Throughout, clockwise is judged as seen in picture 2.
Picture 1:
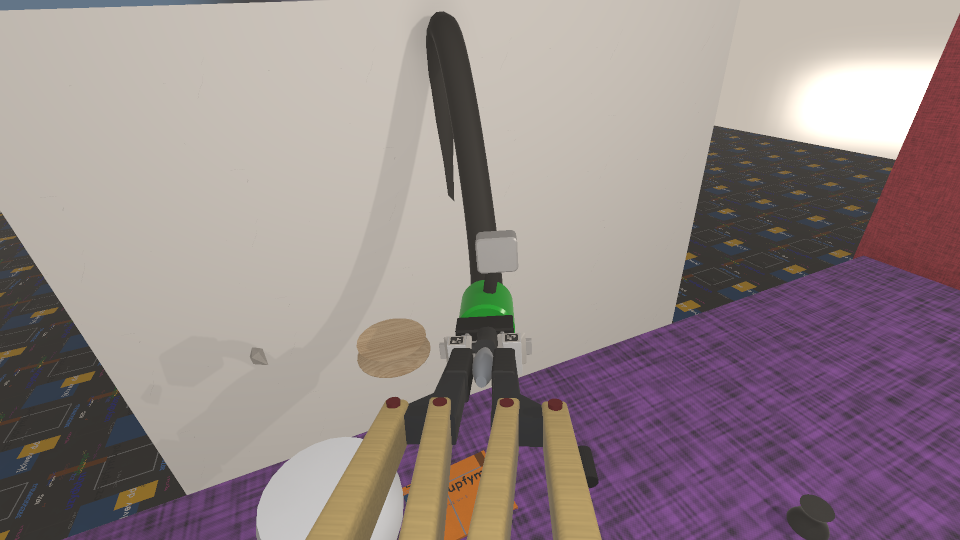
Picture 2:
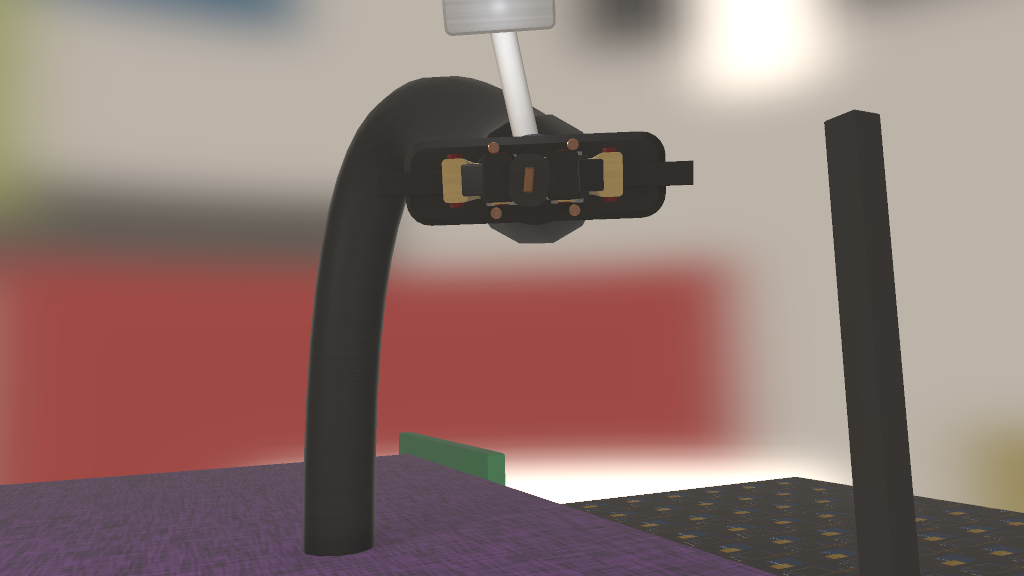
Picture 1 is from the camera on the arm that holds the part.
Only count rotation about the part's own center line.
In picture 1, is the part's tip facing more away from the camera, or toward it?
Away
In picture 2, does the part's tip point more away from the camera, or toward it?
Toward
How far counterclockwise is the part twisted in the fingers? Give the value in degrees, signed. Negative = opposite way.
-6
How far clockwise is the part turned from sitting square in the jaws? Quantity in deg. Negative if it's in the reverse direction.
6
